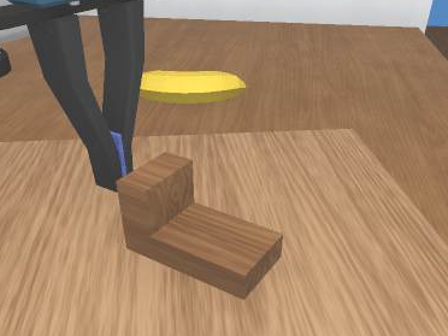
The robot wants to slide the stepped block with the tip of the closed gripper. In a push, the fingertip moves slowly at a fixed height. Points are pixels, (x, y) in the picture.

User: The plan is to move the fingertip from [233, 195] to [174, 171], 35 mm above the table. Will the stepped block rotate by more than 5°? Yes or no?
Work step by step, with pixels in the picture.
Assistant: In the picture, it goes mostly left.
The center of mass is at [189, 226]. Projected to the push's height, it's at [187, 197].
The push's line passes above the center of mass.
Pushing left, above the center of mass, turns it counterclockwise.
Answer: Yes
